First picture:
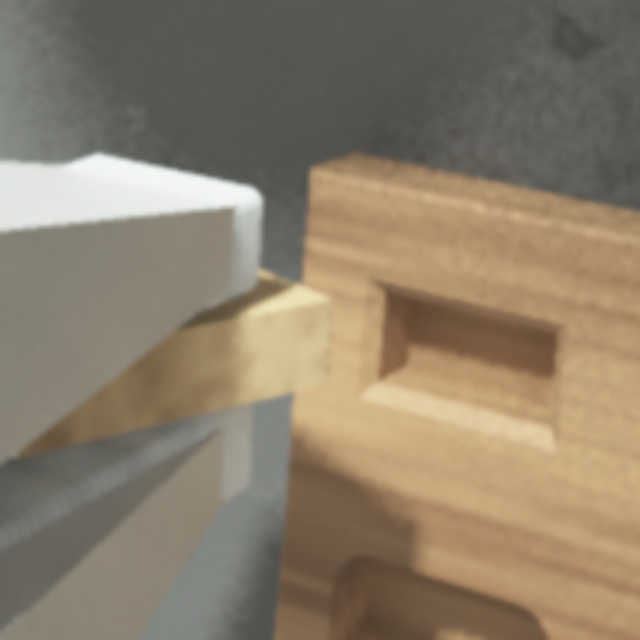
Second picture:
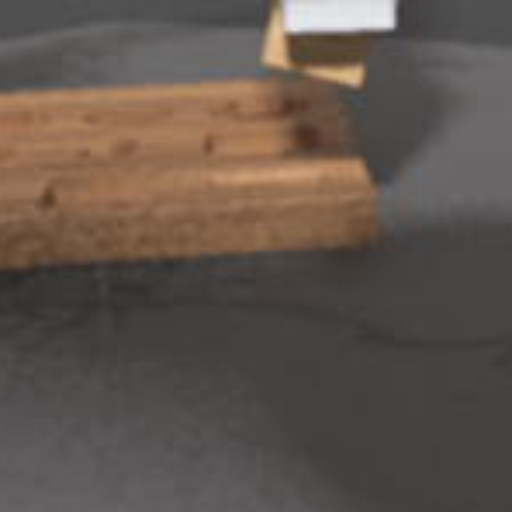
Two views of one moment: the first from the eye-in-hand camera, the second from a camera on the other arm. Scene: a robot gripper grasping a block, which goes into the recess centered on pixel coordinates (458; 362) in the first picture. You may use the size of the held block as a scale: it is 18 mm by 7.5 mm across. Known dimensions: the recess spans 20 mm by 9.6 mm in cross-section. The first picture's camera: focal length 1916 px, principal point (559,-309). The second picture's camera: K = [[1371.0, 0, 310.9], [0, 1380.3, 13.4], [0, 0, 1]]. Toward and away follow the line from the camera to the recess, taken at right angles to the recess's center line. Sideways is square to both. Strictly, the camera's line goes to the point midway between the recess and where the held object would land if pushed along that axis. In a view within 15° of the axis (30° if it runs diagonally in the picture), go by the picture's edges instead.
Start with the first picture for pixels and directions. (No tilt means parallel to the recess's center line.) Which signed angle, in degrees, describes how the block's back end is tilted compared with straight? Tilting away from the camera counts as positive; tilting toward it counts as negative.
+13°
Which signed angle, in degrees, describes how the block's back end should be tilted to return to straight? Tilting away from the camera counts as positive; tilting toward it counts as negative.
-13°
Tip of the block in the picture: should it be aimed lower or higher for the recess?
higher
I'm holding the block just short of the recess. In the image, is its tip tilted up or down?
Down
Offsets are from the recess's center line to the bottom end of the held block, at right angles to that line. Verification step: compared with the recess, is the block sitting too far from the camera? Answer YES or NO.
YES
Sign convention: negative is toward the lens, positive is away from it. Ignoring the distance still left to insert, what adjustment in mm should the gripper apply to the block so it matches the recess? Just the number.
-2
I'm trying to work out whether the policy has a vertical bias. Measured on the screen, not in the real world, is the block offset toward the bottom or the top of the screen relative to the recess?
Top
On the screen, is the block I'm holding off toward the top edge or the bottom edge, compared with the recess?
top
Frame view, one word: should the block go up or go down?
down
